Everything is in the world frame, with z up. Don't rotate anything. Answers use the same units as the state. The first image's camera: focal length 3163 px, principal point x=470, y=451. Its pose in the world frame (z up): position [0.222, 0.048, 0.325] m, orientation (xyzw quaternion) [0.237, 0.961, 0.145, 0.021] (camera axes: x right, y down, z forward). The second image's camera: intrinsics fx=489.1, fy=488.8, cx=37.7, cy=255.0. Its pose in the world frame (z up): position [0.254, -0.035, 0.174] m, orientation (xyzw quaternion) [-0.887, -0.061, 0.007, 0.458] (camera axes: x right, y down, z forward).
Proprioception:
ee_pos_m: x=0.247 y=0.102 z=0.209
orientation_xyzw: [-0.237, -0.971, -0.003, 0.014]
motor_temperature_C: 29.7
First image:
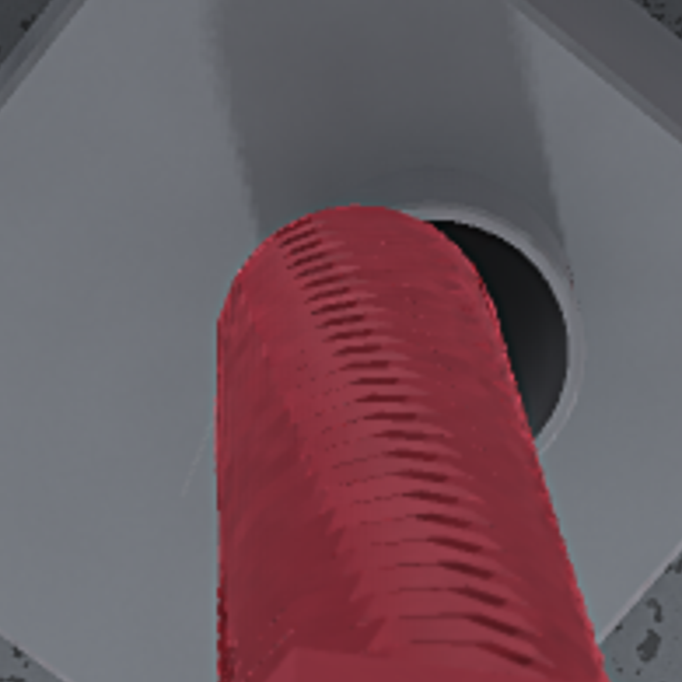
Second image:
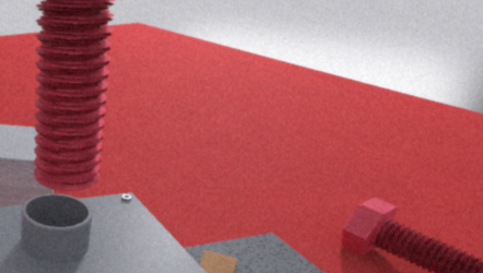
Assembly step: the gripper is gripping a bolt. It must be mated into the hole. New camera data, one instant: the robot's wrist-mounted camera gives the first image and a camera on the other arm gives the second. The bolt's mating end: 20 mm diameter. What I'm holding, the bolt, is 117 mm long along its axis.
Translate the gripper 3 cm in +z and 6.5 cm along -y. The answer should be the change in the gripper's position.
x=0.000 y=-0.065 z=0.030

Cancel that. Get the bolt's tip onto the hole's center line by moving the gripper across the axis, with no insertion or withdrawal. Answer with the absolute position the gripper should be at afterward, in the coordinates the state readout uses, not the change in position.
x=0.245 y=0.109 z=0.209
